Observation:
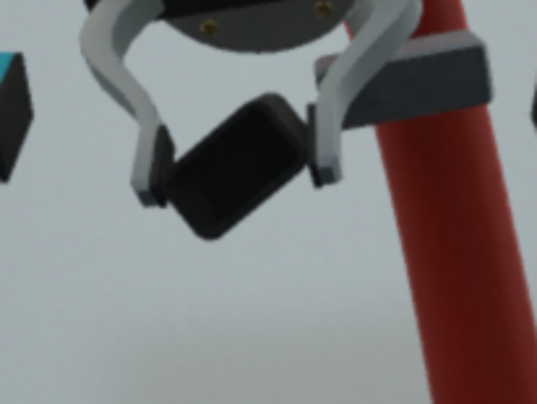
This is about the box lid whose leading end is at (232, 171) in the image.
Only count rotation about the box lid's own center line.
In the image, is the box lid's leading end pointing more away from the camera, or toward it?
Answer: Toward

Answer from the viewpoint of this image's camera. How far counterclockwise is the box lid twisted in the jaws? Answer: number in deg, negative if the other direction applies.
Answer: +31

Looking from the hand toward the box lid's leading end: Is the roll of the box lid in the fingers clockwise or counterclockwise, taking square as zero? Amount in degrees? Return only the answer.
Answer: Clockwise, 31 degrees

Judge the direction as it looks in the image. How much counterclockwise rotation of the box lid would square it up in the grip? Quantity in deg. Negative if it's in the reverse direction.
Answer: -31

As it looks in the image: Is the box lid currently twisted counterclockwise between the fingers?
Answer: Yes
